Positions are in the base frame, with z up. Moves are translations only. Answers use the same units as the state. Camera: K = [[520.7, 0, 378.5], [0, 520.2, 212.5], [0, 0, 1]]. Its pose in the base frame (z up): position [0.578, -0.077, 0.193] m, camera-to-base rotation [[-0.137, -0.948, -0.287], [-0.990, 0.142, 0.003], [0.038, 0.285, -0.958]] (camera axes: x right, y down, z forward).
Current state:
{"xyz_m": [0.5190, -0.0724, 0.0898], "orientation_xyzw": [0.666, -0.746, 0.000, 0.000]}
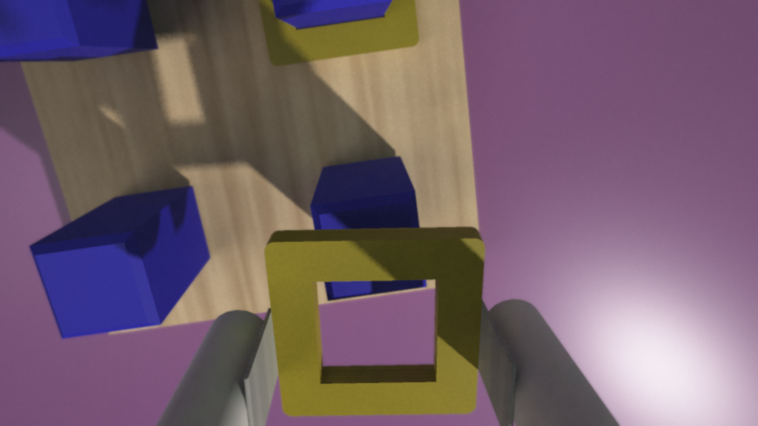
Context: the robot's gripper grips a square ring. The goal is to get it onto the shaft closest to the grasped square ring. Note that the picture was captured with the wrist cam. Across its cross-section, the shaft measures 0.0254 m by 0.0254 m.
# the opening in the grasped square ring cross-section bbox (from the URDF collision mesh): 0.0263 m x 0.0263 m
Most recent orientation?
[0.666, -0.746, 0.000, 0.000]
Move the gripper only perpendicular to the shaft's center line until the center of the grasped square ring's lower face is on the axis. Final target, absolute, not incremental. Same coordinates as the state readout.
[0.5313, -0.0729, 0.0898]
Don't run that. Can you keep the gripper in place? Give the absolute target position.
[0.5190, -0.0724, 0.0898]
